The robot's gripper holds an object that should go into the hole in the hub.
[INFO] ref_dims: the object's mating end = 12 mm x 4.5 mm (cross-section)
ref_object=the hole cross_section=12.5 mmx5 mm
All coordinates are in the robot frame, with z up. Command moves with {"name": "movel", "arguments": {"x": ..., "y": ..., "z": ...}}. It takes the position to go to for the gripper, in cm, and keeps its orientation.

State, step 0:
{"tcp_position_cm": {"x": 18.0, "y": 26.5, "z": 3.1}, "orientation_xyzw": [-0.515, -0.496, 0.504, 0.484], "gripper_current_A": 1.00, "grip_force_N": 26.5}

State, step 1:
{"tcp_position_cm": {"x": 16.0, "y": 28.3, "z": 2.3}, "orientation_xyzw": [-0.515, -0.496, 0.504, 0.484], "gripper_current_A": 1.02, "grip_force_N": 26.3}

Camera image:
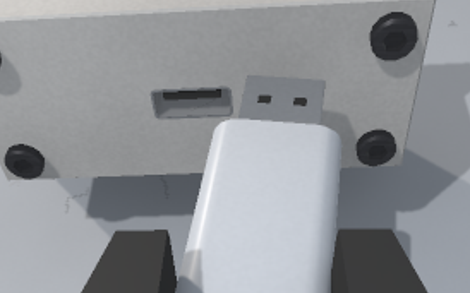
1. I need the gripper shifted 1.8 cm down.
{"name": "movel", "arguments": {"x": 16.0, "y": 28.3, "z": 0.5}}
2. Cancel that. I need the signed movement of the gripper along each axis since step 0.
{"x": -2.0, "y": 1.8, "z": -0.8}
